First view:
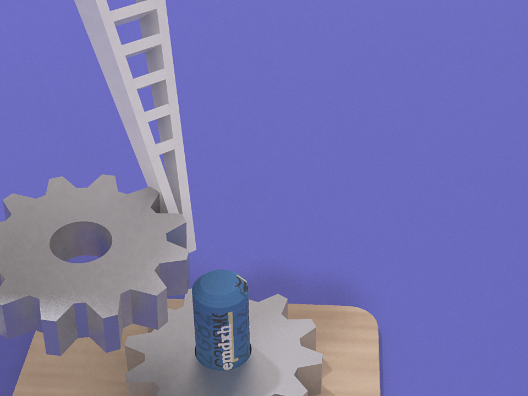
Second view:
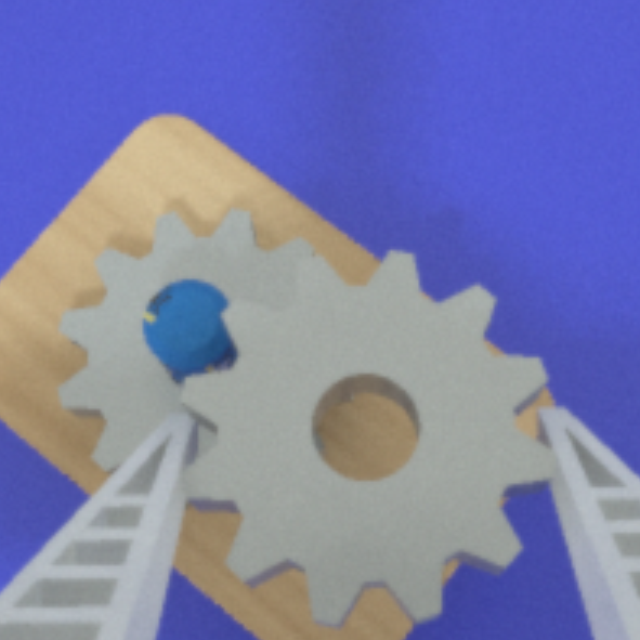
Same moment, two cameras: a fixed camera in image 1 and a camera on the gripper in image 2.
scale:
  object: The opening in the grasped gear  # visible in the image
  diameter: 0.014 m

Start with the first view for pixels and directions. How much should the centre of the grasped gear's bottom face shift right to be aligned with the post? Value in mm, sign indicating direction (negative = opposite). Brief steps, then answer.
Bottom at (84, 276), post at (219, 282)
Gap along the axis ≈ 2.0 mm
Pushed straight on, it lands at (85, 282)
Its miss has a component of 133.6 px left
Scale that way ≈ 4.33 px/mm
Offset = 133.6 / 4.33 = 30.9 mm
So: 30.9
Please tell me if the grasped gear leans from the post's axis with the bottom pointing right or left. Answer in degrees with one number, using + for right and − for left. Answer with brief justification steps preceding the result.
Bottom at (84, 276)
10 mm back along its center line: (81, 244)
If it were straight, that would be at (79, 242)
The difference has a component of 1.8 px right
At about 4.5 px/mm, that's 1.8 / 4.5 = 0.4 mm
Its back end leans asin(0.4 / 10) = 2° that way, so its bottom points left
So: -2
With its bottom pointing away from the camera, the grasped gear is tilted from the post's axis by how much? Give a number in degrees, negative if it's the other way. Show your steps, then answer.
If it were straight, the grasped gear would be seen about 50° from end-on
It's seen about 46° from end-on
Its back end leans 50 - 46 = 4° toward the camera, so its bottom points away from the camera
So: 4
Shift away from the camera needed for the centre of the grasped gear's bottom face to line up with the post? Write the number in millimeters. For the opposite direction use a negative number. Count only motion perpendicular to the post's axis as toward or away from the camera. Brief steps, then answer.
The first view: bottom at (84, 276), post at (219, 282)
The second view: bottom at (366, 443), post at (186, 320)
Let g be the gap along the axis, d the offset away from the first view's camera, and s the offset to the right in the first view
s ≈ -30.9 mm
In the first view it looks 3.1 mm out along the axis: 0.75 g + 0.66 d + 0.06 s = 3.1
In the second view it looks 11.5 mm across the axis (right is positive): -0.86 d - 0.51 s = 11.5
Solving: g = 2.2 mm, d = 5.0 mm
So: -5.0
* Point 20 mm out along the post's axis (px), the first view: (216, 214)
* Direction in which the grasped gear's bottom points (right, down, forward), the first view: [-0.04, 0.77, 0.64]
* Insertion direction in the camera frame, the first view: [0.01, 0.80, 0.59]
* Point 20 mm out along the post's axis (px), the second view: (163, 284)
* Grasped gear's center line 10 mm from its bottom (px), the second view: (365, 427)
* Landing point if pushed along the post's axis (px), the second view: (366, 445)
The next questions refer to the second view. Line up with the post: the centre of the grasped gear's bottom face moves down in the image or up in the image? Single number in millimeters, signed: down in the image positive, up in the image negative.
-17.9
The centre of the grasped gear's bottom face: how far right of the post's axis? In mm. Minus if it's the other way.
25.7
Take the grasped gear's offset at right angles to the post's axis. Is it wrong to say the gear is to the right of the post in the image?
No
